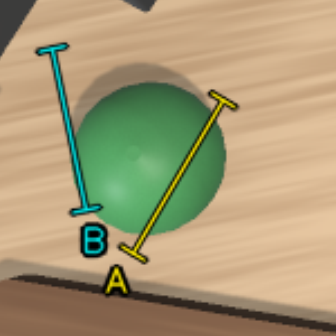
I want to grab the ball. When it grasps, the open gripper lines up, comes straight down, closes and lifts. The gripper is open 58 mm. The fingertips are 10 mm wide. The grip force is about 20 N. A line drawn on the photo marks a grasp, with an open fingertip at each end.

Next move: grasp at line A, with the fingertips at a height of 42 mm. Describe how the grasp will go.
It slips out of the fingers as they lift.
